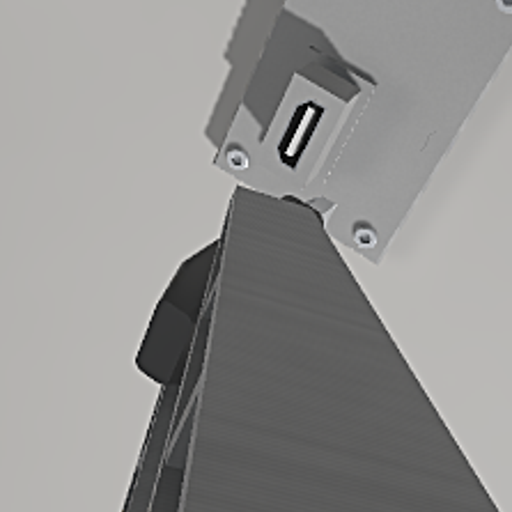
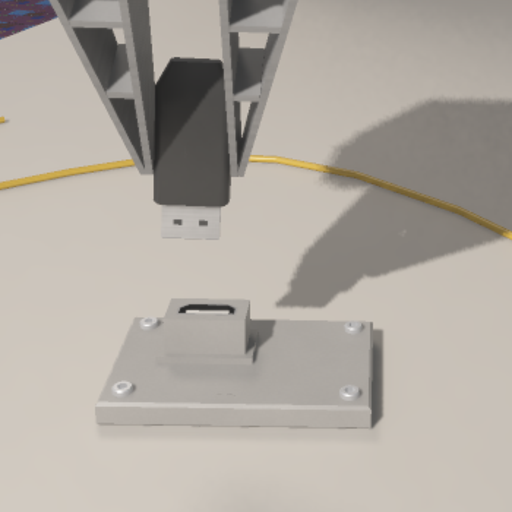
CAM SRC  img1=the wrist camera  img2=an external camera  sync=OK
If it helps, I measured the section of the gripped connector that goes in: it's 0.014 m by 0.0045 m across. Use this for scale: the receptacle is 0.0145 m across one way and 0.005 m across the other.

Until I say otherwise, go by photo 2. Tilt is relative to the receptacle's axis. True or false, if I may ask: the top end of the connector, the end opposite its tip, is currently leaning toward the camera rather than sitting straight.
False

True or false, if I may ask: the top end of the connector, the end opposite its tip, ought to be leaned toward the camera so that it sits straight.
True

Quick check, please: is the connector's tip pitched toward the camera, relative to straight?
Yes

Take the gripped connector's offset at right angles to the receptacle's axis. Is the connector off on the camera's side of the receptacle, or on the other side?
the camera's side

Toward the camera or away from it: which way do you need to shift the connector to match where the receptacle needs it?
Away

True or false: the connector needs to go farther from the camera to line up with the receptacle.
True

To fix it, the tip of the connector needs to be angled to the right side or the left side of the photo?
It needs to be angled to the right side.

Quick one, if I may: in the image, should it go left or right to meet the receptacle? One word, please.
right

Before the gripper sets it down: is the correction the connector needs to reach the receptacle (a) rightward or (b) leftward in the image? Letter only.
a

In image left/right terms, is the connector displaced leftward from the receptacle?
Yes
